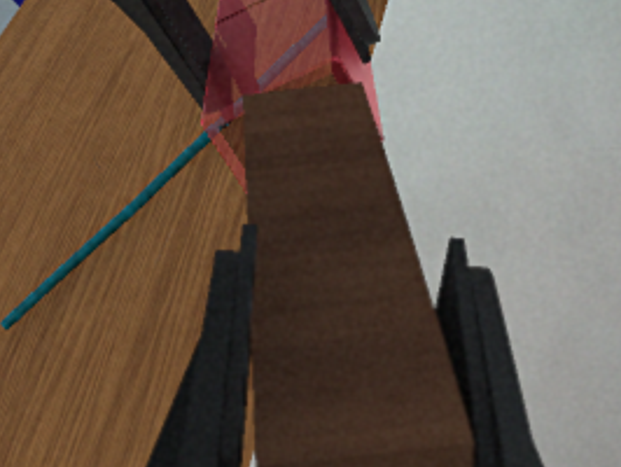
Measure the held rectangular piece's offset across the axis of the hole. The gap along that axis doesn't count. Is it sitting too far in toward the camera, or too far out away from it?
Too far in toward the camera
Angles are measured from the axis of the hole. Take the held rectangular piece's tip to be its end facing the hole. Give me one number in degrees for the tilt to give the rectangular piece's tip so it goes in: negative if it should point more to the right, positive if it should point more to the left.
-3°
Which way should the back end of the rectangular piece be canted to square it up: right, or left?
It should be canted left.
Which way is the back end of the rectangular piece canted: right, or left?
It's canted right.
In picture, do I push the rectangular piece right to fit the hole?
No
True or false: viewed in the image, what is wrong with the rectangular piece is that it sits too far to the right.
True
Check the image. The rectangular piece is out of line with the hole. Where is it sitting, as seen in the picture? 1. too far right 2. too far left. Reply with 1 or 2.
1
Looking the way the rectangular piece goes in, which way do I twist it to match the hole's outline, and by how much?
Counterclockwise, 22°
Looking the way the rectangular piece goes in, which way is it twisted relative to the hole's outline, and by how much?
Clockwise, 22°
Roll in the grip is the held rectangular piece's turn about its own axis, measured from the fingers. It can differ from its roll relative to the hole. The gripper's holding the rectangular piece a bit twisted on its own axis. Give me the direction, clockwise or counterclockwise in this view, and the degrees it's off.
Counterclockwise, 9°
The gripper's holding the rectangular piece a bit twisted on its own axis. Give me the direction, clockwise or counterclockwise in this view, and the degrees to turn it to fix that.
Clockwise, 9°
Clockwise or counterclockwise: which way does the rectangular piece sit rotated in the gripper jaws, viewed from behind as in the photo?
Counterclockwise
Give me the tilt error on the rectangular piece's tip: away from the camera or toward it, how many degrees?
Away from the camera, 5°
